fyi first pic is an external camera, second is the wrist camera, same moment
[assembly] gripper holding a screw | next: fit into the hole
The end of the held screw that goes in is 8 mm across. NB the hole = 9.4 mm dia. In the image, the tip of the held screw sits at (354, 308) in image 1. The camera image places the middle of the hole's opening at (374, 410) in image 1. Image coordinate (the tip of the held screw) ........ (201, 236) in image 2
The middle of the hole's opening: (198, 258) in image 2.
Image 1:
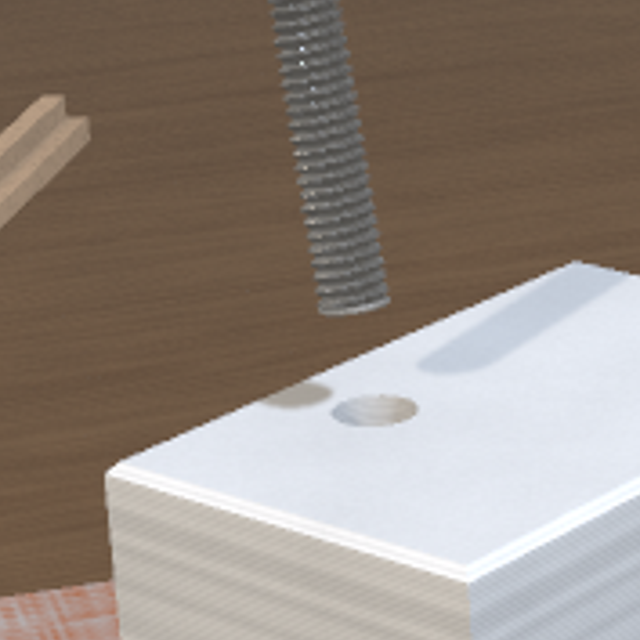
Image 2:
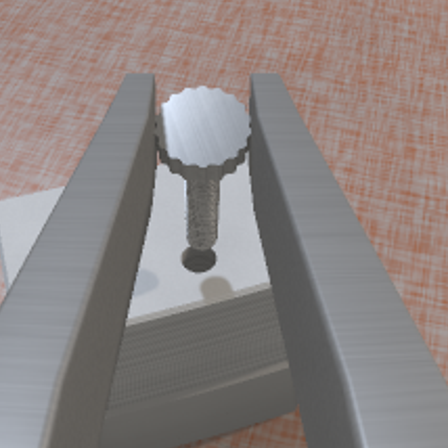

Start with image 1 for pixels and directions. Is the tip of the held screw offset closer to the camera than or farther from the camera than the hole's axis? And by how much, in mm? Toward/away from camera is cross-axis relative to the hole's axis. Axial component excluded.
Farther, 0.8 mm

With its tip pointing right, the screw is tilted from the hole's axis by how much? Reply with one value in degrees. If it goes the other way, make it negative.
6

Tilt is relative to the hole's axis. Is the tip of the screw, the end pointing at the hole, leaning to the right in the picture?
Yes

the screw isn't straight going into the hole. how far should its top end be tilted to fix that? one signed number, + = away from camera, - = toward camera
-9°

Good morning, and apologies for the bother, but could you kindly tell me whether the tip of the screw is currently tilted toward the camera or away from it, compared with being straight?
Toward
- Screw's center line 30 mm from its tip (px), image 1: (308, 25)
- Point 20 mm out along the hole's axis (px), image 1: (363, 232)
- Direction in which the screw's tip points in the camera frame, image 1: [0.14, 0.95, 0.28]
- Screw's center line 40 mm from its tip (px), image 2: (202, 151)
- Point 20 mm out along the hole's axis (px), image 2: (198, 210)
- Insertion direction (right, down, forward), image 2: [0.00, 0.74, 0.67]
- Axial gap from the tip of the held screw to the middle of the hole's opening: 11.4 mm
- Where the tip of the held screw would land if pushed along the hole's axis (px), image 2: (201, 262)
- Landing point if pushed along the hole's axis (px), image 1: (361, 408)
